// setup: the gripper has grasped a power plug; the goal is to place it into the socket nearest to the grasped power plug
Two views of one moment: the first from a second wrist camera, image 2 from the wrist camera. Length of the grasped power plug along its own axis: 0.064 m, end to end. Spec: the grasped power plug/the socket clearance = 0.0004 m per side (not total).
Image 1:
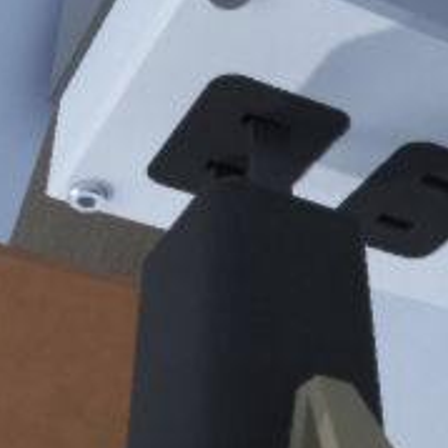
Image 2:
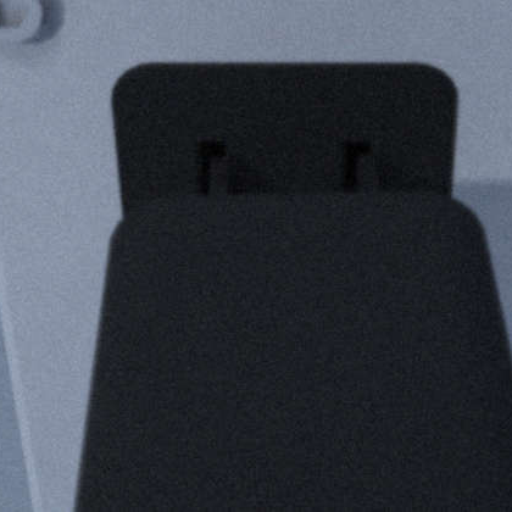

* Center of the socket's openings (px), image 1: (245, 149)
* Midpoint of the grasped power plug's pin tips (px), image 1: (249, 149)
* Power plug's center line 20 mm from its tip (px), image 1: (249, 255)
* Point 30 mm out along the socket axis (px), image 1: (247, 320)
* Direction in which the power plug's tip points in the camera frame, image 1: [0.01, -0.75, 0.67]
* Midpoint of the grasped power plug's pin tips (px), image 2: (293, 184)
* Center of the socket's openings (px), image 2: (286, 177)
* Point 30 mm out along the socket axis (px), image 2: (279, 423)
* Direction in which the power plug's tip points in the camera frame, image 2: [-0.03, -0.57, 0.82]
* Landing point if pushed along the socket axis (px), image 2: (293, 180)
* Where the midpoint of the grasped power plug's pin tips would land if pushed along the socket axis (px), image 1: (249, 147)
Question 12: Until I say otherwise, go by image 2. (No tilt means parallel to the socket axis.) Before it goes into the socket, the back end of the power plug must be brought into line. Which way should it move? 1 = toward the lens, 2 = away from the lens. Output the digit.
2
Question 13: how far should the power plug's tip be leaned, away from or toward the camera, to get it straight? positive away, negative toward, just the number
-2°
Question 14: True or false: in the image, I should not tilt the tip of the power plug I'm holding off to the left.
True
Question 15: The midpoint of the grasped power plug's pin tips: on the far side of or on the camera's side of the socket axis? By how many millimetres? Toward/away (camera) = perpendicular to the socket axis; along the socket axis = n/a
0 mm
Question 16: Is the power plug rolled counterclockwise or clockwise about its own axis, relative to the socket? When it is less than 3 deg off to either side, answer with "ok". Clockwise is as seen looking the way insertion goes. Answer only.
ok
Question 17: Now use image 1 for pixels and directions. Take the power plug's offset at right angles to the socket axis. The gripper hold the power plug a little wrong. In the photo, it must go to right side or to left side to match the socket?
Left side
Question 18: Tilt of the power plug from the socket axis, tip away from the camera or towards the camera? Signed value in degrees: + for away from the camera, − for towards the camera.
3
